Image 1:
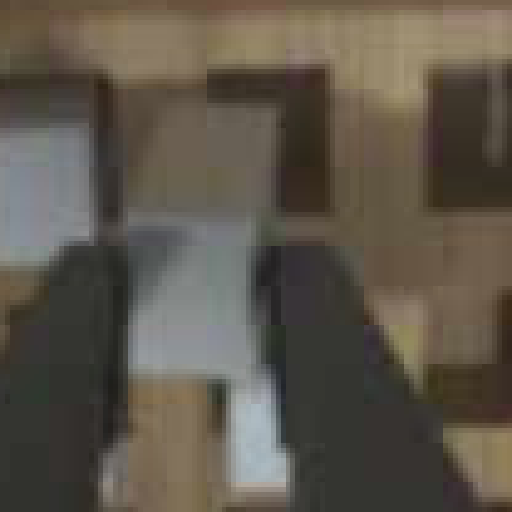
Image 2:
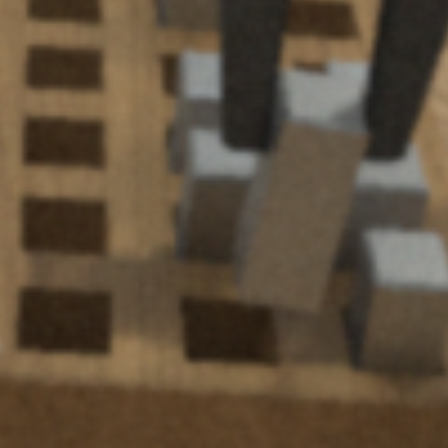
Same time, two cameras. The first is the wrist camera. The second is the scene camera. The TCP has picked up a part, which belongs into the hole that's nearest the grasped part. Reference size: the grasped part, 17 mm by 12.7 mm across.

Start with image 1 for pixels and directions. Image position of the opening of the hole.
(270, 143)
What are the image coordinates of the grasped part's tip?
(222, 171)
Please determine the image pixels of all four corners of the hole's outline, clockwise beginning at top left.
(204, 68), (332, 64), (333, 215), (210, 219)
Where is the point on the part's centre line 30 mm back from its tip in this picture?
(193, 291)
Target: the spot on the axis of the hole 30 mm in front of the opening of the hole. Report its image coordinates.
(282, 248)
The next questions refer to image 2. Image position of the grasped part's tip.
(273, 283)
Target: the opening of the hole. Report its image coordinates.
(228, 330)
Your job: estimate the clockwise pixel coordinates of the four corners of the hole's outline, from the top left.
(178, 295), (271, 301), (281, 367), (183, 361)
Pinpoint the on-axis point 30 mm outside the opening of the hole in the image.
(252, 163)
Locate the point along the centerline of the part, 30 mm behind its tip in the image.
(320, 111)
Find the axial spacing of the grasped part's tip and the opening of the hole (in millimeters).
10 mm
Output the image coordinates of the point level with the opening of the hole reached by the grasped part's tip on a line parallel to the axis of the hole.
(265, 334)
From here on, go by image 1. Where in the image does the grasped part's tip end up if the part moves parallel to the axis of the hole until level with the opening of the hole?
(221, 141)
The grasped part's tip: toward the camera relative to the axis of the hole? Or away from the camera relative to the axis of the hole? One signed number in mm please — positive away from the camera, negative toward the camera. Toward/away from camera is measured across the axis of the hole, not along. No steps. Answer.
-1
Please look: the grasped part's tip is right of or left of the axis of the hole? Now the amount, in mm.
left, 6 mm
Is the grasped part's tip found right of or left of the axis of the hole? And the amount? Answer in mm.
left, 6 mm
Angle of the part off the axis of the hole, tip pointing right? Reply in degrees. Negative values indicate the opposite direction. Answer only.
6
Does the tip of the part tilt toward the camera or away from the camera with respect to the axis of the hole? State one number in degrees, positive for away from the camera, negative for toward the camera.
0
